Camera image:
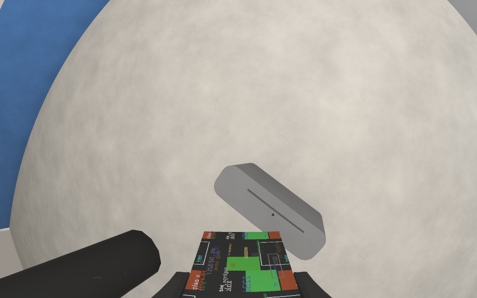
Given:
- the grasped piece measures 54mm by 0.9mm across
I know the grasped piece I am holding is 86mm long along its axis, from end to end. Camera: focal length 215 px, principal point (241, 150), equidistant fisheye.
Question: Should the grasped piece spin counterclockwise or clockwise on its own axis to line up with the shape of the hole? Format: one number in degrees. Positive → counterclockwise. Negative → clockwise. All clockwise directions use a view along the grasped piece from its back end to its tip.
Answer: -35
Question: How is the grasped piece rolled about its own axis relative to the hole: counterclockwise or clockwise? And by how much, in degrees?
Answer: Counterclockwise, 35 deg
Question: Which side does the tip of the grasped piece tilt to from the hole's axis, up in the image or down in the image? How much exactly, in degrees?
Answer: Up, 8 deg
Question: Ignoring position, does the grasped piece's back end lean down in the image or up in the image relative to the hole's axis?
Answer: Down
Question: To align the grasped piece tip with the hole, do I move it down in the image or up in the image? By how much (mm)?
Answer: Up, 13 mm
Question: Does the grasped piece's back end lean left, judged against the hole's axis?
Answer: No
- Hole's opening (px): (275, 211)
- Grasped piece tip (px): (241, 232)
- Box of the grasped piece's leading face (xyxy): [206, 231, 277, 232]
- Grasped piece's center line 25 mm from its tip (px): (241, 251)
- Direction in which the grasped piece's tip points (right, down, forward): [0.00, -0.13, 0.99]
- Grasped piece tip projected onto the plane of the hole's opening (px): (247, 225)
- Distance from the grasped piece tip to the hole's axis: 26 mm
